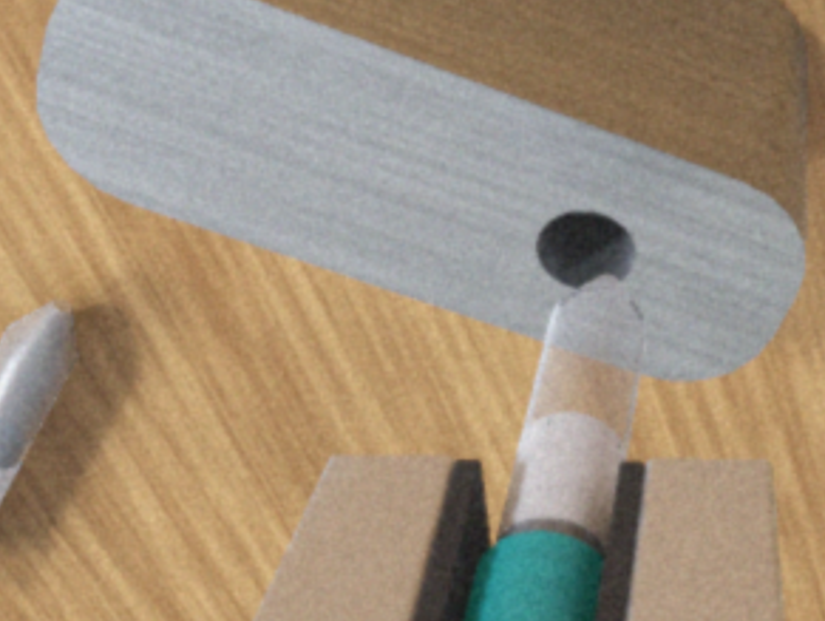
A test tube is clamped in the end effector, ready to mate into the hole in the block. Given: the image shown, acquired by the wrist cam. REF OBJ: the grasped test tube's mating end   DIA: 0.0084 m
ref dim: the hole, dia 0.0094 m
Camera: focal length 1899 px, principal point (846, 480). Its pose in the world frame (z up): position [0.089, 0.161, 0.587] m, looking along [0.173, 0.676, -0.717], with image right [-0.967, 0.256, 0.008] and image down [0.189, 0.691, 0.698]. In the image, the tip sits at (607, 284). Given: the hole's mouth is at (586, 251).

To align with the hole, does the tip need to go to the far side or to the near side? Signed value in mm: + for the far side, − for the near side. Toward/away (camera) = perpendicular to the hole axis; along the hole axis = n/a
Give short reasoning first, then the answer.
Tip at (607, 284), hole at (586, 251)
Gap along the axis ≈ 8.2 mm
Pushed straight in, it lands at (615, 229)
Its miss has a component of 26.0 px to the near side
Scale that way ≈ 8.53 px/mm
Offset = 26.0 / 8.53 = 3.0 mm
=> +3.0
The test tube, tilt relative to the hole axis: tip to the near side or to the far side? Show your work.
If it were straight, the test tube would be seen about 39° from end-on
It's seen about 32° from end-on
Its rear end leans 39 - 32 = 7° to the near side, so its tip points to the far side
=> Far side
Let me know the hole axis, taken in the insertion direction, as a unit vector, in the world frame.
[0.00, 0.00, -1.00]
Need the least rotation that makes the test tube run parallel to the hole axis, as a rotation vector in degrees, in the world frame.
[-8, 1, 0]
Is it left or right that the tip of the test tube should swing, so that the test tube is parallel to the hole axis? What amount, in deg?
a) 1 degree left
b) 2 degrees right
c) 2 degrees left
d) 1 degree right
c
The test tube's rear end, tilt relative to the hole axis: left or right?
Left
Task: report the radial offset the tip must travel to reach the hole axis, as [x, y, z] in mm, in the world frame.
[3.5, 1.7, 0.0]
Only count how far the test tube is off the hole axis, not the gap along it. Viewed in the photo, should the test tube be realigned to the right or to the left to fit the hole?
Left
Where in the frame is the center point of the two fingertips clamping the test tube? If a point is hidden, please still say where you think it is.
(556, 516)
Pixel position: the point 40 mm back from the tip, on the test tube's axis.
(550, 566)
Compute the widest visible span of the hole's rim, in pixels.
101 px
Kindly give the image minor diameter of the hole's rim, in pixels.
79 px
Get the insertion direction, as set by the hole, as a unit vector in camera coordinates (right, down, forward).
[-0.01, -0.70, 0.72]
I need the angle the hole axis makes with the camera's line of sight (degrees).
38 degrees
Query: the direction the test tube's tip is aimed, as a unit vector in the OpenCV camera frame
[0.00, -0.60, 0.80]
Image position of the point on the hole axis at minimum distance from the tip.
(578, 306)
